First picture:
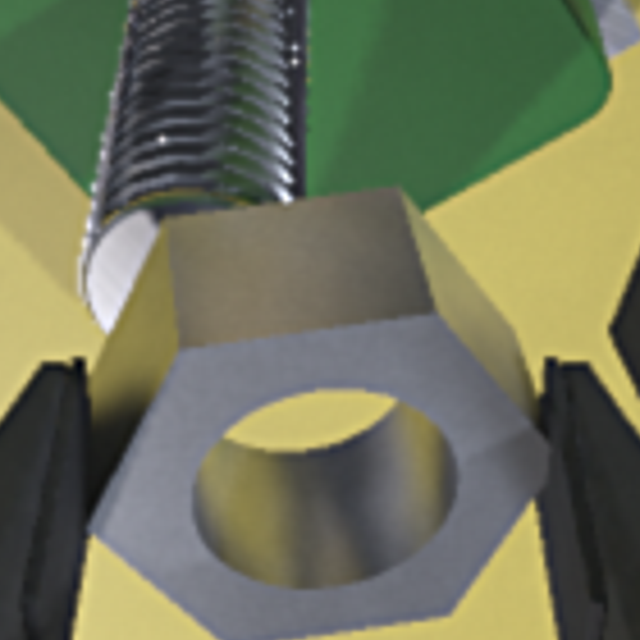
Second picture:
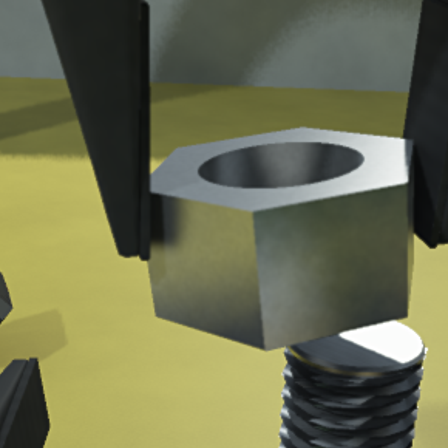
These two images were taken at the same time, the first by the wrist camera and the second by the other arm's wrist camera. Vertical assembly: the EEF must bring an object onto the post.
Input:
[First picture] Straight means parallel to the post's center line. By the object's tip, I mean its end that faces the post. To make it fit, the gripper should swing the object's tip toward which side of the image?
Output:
Right
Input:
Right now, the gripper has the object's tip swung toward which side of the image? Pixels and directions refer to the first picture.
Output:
Left
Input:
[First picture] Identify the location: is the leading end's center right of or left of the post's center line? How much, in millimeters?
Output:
right, 9.4 mm
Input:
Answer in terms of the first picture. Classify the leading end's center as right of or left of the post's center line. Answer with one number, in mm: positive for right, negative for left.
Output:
9.4
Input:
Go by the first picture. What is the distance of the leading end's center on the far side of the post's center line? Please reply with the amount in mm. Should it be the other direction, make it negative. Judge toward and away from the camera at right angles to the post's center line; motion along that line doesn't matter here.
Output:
1.4
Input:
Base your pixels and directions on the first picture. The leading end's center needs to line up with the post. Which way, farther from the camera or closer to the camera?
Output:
closer
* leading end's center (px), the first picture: (298, 358)
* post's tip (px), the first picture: (192, 290)
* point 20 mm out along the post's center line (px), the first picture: (177, 441)
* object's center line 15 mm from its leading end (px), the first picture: (322, 477)
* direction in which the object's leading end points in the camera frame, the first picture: [-0.13, -0.64, 0.75]
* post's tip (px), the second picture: (356, 338)
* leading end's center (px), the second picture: (290, 289)
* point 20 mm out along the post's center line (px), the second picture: (370, 195)
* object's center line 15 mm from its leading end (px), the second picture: (281, 179)
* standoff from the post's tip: 6.9 mm
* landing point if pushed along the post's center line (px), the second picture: (287, 336)
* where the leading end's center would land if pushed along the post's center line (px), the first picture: (299, 309)
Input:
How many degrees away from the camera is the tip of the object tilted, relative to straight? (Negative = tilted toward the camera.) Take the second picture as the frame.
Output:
2°
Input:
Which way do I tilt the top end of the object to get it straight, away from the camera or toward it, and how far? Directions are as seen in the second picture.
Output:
Away from the camera, 2 degrees
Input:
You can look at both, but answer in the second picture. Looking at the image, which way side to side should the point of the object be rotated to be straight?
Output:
Left
